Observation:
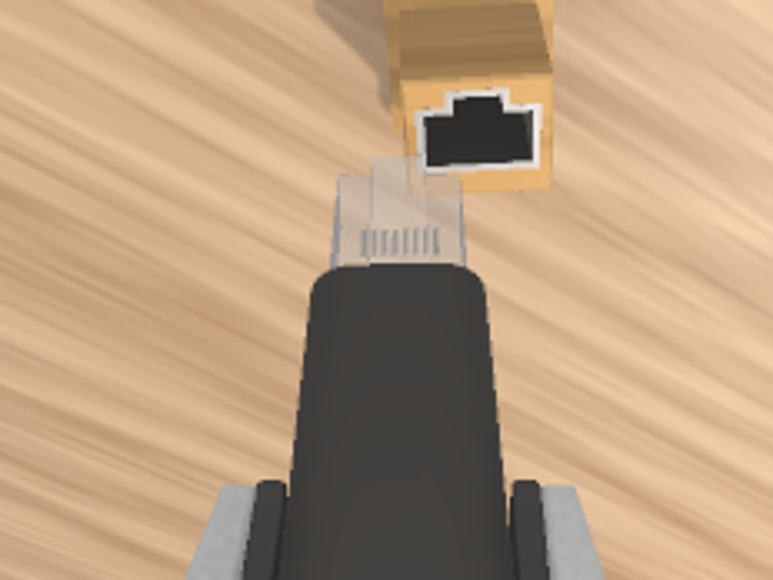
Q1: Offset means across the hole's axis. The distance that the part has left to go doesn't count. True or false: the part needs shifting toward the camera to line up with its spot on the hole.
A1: False
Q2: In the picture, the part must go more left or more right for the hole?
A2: More right
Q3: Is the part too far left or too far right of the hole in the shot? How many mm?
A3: Left, 8.5 mm
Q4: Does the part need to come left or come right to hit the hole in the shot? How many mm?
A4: Right, 8.5 mm
